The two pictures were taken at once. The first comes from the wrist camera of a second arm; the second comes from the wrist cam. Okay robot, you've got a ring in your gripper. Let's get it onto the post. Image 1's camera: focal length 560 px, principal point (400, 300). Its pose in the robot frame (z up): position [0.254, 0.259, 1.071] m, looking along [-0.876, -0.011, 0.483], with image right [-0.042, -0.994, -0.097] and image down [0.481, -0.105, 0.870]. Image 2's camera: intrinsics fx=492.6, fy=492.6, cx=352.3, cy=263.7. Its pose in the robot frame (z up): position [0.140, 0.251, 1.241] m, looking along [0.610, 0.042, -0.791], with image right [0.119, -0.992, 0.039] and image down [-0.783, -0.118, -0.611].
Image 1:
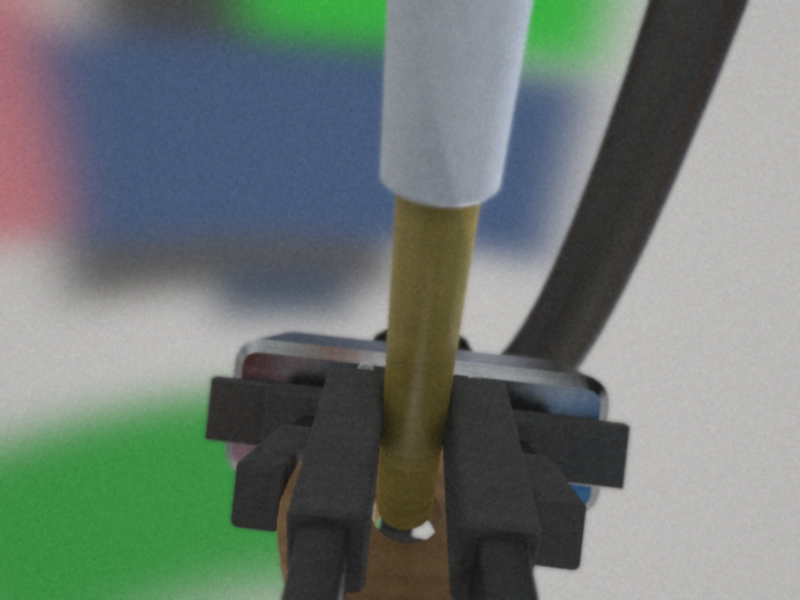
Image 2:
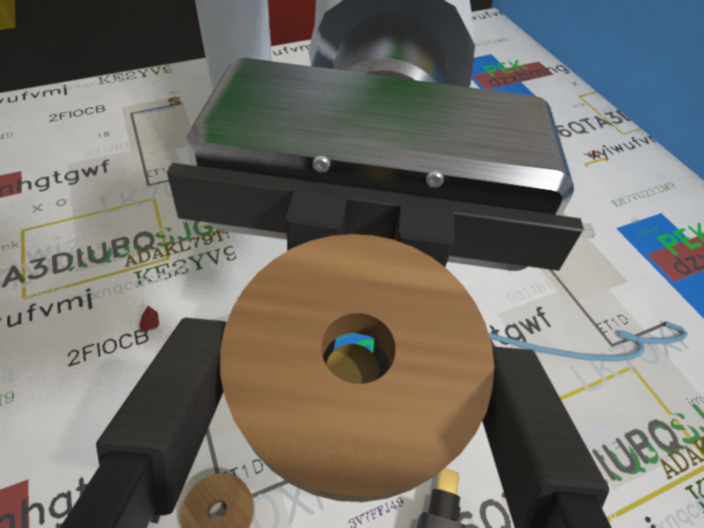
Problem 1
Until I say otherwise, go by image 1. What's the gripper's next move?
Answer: It's lined up and straight, so push it straight on.
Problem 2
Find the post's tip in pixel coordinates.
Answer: (404, 504)
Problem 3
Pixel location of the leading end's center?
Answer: (406, 510)
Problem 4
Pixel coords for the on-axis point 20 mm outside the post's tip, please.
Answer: (398, 562)
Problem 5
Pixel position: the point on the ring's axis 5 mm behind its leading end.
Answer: (404, 526)
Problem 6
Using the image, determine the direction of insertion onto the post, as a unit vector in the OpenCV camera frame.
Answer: [0.06, -0.81, -0.58]
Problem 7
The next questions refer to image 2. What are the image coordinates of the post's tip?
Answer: (352, 368)
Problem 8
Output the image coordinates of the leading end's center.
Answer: (355, 364)
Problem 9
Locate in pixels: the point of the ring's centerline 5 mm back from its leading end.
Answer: (357, 355)
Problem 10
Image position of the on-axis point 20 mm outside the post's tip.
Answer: (359, 326)
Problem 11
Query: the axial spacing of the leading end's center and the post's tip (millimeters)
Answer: 2 mm
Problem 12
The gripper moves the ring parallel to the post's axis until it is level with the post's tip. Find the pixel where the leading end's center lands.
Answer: (354, 367)
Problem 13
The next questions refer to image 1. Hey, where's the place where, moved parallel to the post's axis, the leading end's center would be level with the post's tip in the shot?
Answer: (406, 505)
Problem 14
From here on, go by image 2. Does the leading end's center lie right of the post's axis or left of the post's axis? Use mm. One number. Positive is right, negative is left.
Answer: 0
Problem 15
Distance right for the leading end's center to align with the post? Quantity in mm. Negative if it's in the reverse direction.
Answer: 0
